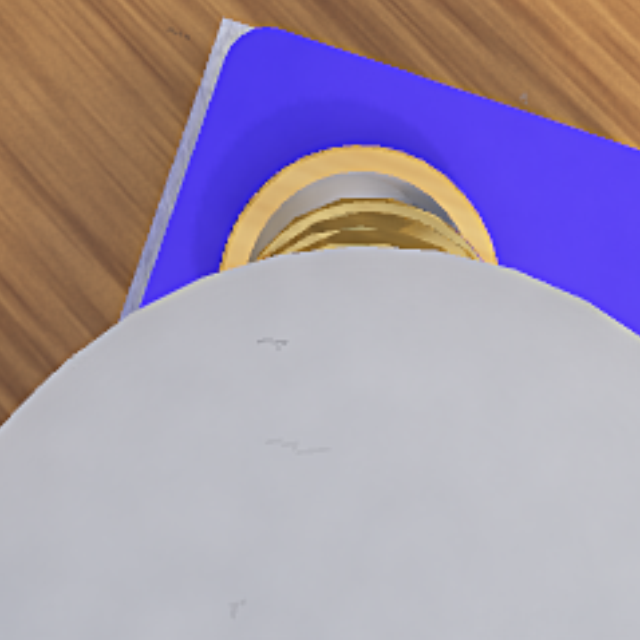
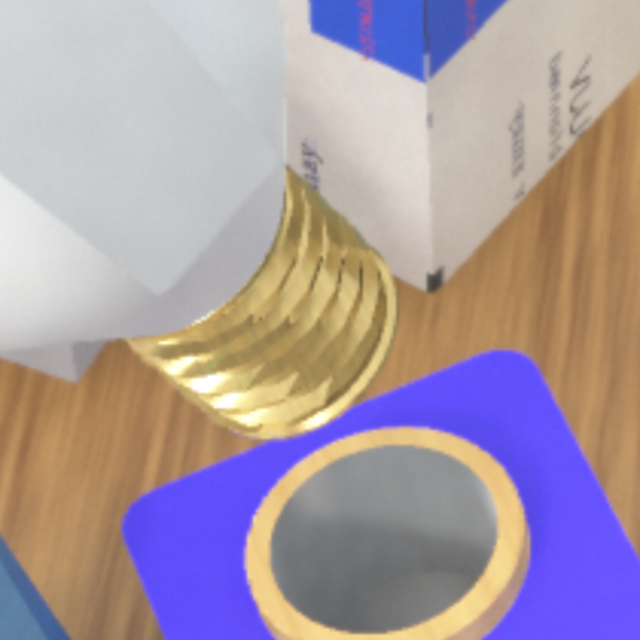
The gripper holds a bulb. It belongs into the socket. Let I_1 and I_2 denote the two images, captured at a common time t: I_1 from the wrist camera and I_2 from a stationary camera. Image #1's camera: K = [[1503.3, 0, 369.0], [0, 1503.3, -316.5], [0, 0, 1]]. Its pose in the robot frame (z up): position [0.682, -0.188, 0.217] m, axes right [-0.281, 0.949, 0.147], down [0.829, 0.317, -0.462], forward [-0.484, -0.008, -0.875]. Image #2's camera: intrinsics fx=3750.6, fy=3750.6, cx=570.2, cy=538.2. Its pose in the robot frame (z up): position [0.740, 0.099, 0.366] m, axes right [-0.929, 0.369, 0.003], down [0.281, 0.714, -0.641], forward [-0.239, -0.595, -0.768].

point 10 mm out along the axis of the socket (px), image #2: (366,486)
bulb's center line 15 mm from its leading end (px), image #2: (230,275)
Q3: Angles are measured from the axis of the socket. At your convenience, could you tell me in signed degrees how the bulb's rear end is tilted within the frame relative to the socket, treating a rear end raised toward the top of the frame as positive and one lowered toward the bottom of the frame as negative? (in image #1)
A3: -18.4°
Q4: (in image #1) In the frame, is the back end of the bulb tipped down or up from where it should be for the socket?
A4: down
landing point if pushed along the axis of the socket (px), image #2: (365,530)
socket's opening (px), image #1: (360,294)
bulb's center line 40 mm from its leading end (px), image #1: (369,589)
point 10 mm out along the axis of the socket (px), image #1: (369,300)
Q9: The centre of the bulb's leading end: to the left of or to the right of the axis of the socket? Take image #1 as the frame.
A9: left
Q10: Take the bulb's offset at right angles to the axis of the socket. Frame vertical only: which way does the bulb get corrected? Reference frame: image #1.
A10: Toward the top
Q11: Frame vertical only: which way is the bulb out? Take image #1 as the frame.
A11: Toward the bottom
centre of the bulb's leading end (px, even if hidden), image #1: (369,330)
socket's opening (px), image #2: (383,537)
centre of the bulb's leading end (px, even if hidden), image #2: (301,341)
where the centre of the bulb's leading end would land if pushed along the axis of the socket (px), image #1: (339,301)
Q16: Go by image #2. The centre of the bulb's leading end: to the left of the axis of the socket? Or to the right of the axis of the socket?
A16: left
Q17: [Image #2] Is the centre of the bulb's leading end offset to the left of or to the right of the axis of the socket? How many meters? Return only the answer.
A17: left, 0.0017 m
